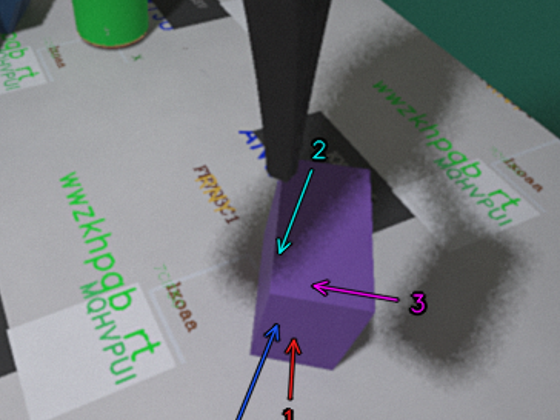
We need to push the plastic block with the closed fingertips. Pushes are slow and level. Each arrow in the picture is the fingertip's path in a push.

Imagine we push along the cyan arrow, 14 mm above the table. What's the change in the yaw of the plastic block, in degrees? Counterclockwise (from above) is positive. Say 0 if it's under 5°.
19
